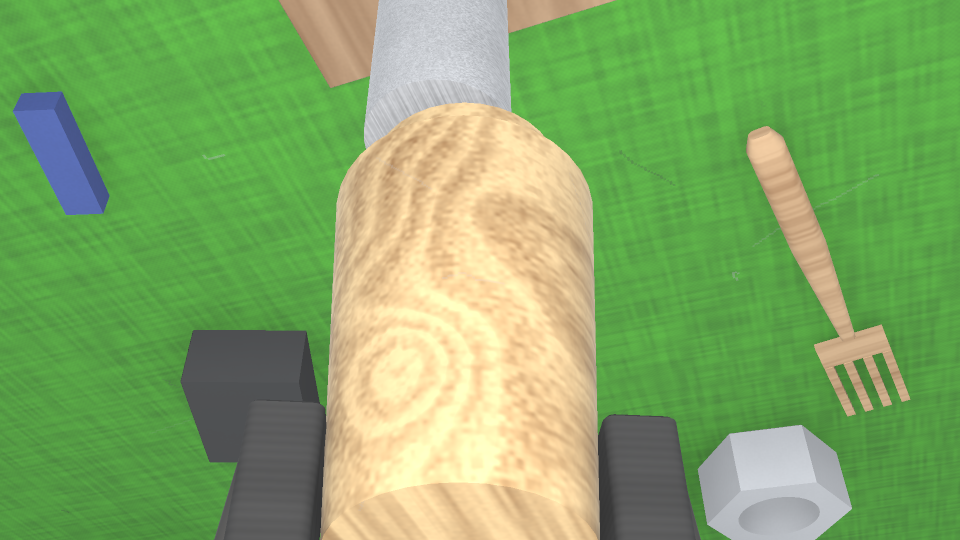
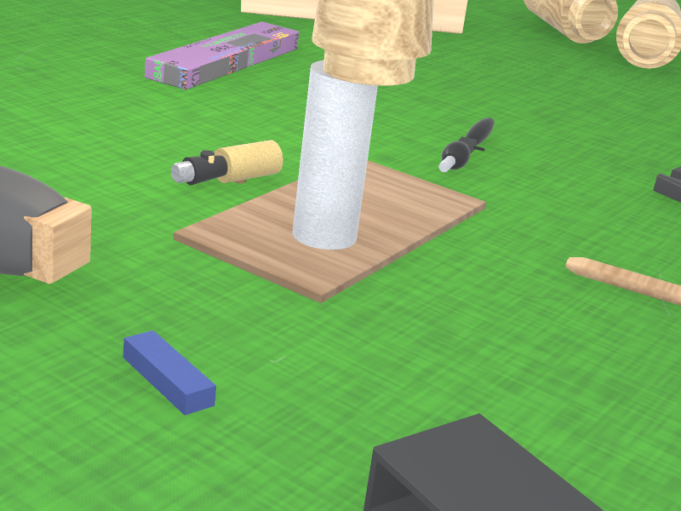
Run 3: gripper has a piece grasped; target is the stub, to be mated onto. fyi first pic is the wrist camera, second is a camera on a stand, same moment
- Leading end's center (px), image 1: (465, 178)
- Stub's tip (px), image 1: (438, 139)
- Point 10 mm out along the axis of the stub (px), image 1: (436, 187)
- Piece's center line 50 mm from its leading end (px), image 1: (461, 463)
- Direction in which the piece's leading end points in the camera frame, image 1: [0.00, -0.71, 0.70]
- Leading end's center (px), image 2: (368, 73)
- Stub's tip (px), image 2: (345, 70)
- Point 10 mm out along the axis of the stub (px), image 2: (348, 38)
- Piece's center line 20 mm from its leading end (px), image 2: (375, 8)
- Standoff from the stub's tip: 0.8 mm
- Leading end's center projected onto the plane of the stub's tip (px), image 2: (368, 75)
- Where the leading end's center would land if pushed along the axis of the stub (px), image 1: (465, 175)

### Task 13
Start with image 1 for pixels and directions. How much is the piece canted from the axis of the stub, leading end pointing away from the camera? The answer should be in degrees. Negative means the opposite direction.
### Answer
3

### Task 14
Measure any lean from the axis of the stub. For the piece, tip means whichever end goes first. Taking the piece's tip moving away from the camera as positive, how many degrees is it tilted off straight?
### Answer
3°

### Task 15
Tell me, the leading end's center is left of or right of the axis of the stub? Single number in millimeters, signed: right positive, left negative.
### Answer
4.1

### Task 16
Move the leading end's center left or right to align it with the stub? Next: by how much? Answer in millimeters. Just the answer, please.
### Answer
Left, 4.1 mm

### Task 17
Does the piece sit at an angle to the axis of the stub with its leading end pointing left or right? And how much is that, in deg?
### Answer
0°

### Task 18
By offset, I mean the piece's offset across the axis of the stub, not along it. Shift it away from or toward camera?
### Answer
Toward

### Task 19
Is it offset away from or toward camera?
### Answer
Away

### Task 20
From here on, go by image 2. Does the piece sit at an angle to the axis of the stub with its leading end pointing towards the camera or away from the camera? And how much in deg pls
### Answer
Towards, 2°

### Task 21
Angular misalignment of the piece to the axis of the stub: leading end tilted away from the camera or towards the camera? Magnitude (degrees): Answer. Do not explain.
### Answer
Towards, 2°
